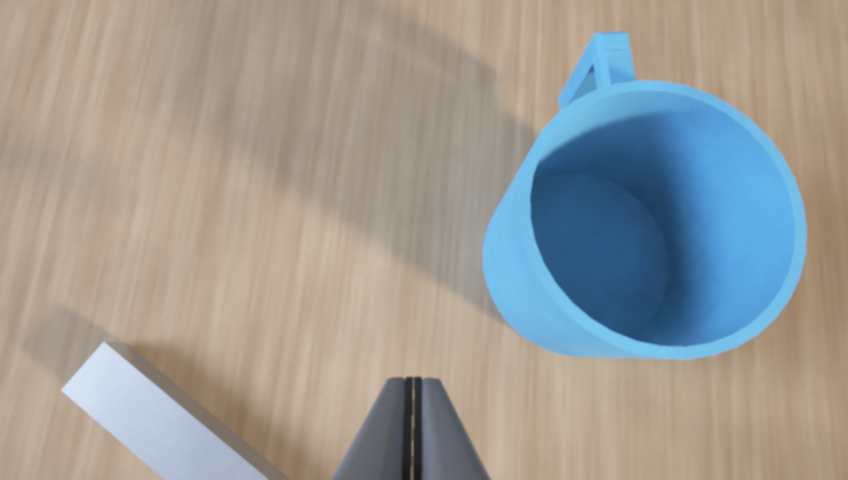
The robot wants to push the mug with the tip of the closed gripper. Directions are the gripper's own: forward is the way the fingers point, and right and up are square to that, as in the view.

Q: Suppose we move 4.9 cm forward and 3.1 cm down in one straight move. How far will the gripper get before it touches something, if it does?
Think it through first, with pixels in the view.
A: Path of the gripper's tip: (413, 384) to (413, 376)
Height above the table: 7.0 cm to 1.2 cm
Nothing is in the way.
Answer: All the way

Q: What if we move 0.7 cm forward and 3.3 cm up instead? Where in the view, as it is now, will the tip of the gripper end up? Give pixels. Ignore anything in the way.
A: (415, 274)

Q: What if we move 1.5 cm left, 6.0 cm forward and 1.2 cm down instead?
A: (378, 321)

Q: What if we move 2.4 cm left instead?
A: (331, 383)

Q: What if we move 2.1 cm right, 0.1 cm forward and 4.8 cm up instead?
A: (494, 233)
